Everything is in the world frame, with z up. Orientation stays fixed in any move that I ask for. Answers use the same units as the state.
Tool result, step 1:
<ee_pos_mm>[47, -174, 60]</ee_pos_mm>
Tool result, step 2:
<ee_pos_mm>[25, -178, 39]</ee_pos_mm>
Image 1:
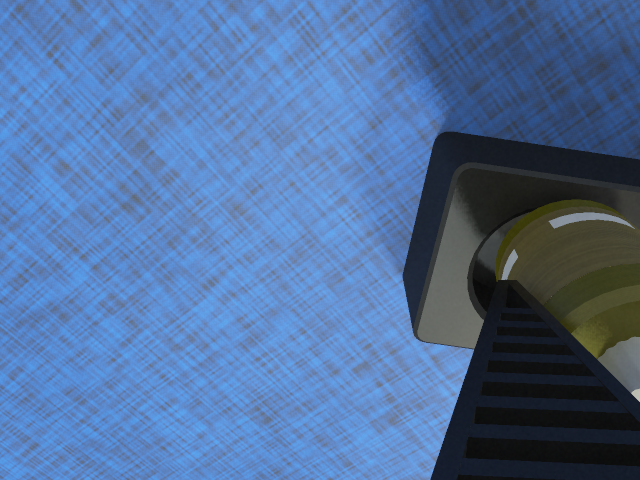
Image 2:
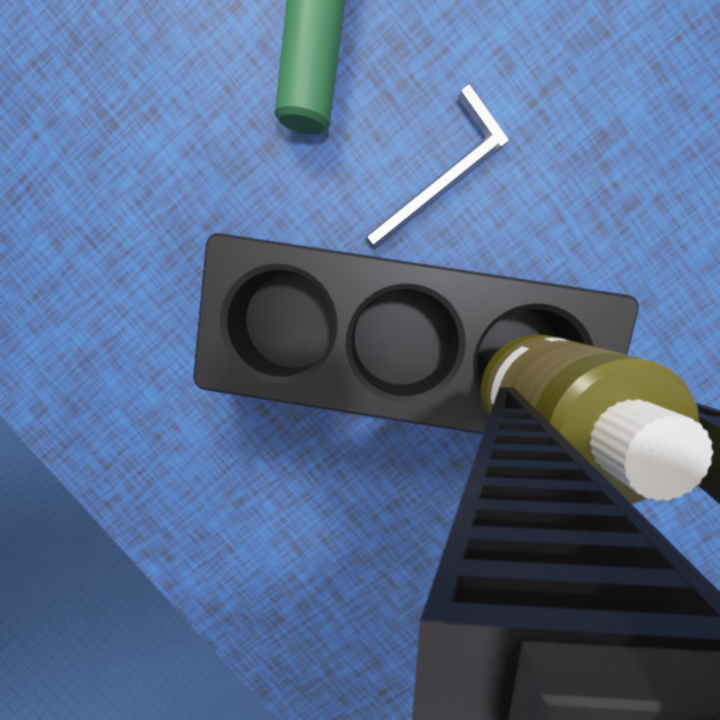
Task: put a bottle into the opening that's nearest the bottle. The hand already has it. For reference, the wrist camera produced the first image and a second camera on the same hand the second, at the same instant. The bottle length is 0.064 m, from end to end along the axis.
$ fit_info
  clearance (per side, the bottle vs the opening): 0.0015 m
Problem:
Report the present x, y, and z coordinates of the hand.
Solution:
[25, -178, 39]
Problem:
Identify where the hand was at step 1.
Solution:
[47, -174, 60]
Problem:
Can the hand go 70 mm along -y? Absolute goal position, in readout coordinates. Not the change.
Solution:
[25, -248, 39]
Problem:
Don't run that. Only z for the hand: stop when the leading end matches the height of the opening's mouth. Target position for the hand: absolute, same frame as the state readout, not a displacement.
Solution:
[25, -178, 34]
